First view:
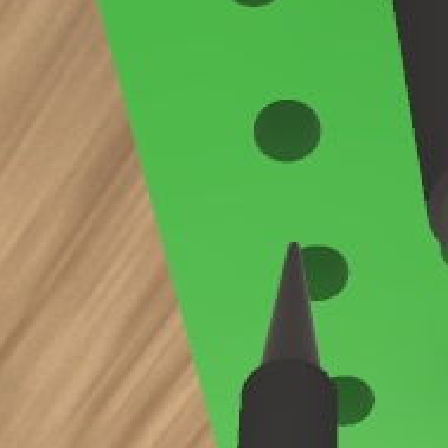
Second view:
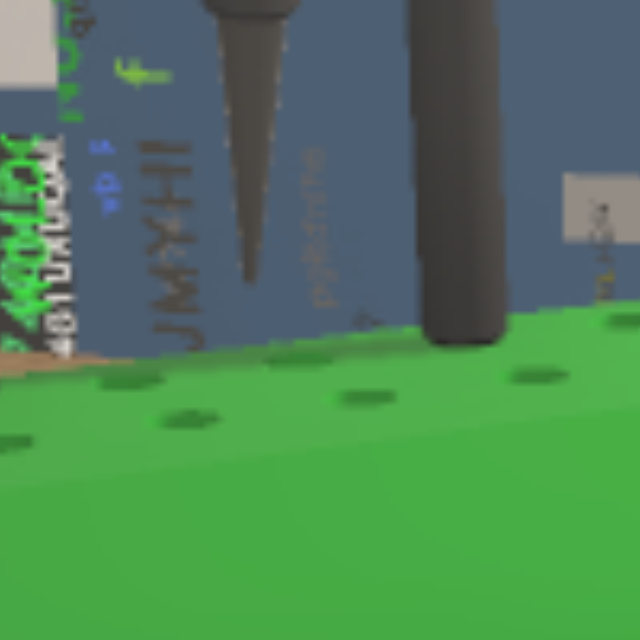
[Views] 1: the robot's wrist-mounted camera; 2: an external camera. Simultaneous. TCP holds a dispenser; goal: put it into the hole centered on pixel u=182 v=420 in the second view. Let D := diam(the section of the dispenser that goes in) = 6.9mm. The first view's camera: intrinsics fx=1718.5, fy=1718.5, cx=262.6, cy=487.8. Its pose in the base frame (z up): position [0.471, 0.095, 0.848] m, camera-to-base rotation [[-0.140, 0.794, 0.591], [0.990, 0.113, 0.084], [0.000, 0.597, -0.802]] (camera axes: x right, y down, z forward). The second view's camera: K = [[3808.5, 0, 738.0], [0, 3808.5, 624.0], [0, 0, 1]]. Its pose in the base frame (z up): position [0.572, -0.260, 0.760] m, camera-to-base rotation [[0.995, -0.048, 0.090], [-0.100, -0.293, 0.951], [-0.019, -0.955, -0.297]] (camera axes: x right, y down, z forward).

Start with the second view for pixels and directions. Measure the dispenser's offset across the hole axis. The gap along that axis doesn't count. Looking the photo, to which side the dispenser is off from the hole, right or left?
Right
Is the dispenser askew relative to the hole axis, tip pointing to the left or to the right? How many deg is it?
left, 3.4°
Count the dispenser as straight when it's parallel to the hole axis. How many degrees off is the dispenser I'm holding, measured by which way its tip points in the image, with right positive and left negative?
-3.4°
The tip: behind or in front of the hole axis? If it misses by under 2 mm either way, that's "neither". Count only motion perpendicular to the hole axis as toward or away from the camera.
neither
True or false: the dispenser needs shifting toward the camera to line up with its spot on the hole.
True
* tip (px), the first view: [293, 247]
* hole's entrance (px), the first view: [287, 131]
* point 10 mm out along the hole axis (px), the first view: [288, 171]
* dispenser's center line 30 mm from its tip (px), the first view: [288, 415]
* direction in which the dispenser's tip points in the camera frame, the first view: [0.03, -0.64, 0.77]
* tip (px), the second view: [250, 282]
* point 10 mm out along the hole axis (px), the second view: [176, 321]
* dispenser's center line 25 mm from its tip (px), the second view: [251, 28]
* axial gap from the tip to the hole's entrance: 13.2 mm
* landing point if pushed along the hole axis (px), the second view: [257, 413]
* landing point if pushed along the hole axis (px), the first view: [292, 191]
